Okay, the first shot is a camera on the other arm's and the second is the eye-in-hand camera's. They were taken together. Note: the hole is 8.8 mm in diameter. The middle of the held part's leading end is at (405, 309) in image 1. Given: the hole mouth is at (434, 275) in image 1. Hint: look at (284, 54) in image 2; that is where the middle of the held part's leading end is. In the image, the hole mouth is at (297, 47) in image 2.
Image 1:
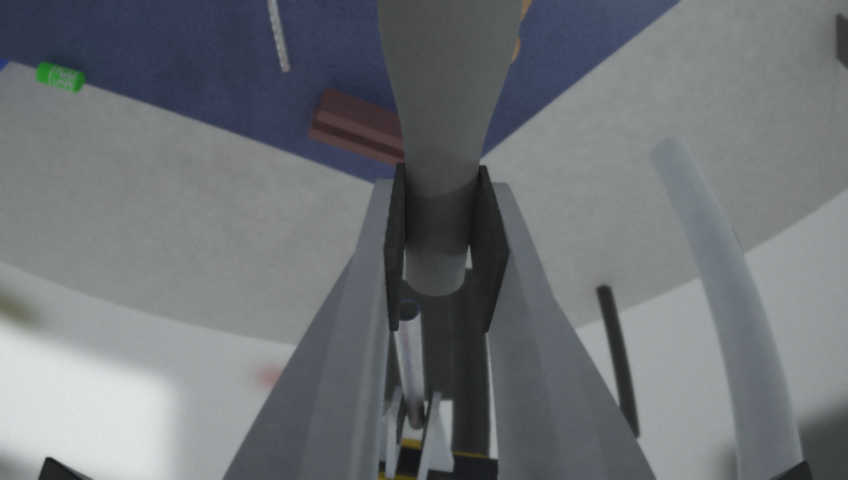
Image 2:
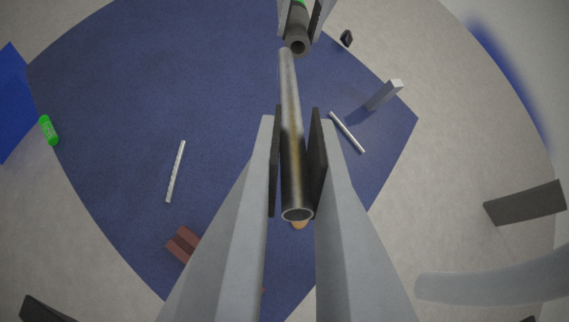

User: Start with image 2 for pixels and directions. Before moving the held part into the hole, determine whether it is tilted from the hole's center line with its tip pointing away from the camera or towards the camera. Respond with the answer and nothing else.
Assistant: Towards
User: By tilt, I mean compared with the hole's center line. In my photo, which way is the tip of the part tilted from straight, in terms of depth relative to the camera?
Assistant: Toward the camera
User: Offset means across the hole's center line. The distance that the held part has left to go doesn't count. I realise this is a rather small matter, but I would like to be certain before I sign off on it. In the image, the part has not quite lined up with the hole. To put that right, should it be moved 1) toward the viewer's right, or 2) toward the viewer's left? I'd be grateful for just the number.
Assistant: 1
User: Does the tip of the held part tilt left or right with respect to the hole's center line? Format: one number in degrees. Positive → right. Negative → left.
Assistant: -2.6
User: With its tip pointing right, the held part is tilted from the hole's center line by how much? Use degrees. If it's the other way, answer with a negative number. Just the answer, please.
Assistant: -2.6
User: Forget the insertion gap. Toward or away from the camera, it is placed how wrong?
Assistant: Too much toward the camera
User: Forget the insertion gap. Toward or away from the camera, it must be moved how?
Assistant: Away from the camera
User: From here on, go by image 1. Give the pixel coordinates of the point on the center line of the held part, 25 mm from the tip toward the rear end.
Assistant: (410, 356)
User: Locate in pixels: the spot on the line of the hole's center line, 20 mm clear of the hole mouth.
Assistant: (431, 324)
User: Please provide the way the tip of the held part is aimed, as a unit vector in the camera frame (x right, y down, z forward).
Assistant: [-0.04, -0.79, -0.62]
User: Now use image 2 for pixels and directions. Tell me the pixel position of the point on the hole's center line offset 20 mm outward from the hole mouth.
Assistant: (299, 61)
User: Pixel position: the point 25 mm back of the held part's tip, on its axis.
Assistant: (286, 77)
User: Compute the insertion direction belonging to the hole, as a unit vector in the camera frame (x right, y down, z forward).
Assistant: [0.03, -0.74, 0.68]
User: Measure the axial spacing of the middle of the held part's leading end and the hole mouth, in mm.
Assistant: 13.6
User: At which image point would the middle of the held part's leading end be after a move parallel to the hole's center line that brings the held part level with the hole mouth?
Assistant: (284, 45)
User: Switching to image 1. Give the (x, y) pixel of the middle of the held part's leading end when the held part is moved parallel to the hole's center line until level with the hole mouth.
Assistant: (405, 274)
